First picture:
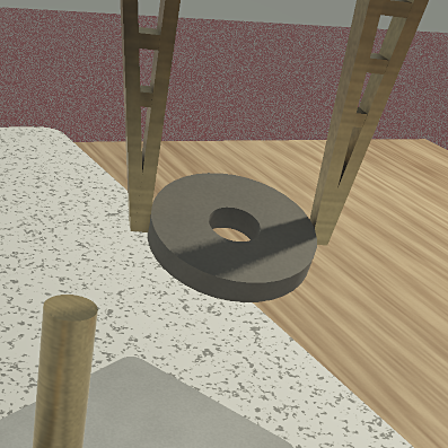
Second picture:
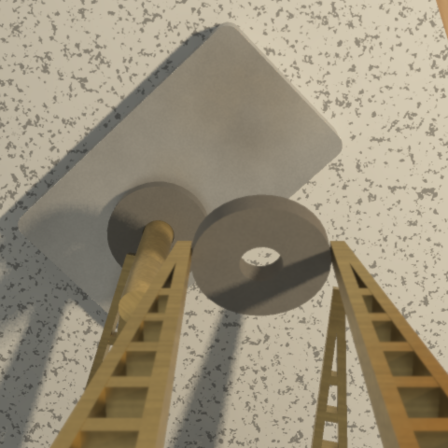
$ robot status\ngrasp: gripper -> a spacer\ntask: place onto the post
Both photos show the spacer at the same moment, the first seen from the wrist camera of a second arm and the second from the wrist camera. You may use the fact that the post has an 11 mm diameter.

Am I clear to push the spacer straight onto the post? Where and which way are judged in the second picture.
Not yet. Tilt the spacer's rear end 3° left and 16° towards the camera, pivoting on its leading end. Shift the spacer 32.4 mm left and 25.9 mm away from the camera. Then guide it straight on.
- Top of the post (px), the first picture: [70, 307]
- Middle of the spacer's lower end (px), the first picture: [228, 244]
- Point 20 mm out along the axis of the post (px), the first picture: [79, 215]
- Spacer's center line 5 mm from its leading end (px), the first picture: [233, 227]
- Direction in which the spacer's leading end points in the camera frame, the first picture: [-0.17, 0.72, 0.67]
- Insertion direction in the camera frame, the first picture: [-0.13, 0.89, 0.45]
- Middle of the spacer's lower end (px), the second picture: [260, 249]
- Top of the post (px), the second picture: [137, 308]
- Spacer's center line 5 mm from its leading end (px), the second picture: [261, 261]
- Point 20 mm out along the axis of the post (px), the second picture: [126, 347]
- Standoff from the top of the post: 6.6 mm
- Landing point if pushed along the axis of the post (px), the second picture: [259, 239]
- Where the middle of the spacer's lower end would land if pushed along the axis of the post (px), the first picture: [223, 270]
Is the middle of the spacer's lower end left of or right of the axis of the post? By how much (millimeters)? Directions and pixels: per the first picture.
Right, 31.3 mm
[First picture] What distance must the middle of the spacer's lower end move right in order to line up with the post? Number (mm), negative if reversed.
-31.3
